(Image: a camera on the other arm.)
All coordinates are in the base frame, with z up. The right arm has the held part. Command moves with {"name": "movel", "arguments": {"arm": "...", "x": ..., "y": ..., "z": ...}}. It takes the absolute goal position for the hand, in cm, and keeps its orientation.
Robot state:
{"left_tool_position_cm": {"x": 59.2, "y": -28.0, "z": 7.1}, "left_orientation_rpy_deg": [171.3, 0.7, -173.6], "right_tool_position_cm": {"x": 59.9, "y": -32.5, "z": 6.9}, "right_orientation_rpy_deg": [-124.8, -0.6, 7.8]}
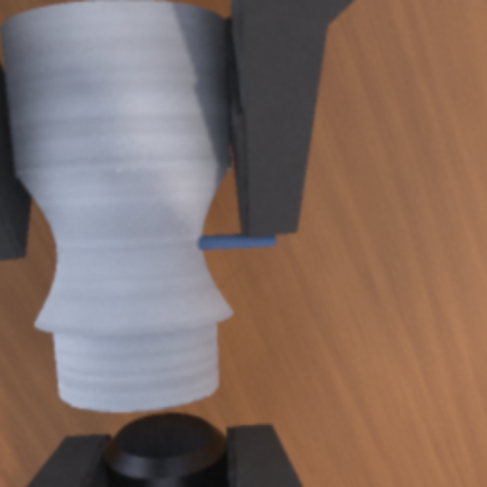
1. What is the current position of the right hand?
{"x": 59.9, "y": -32.5, "z": 6.9}
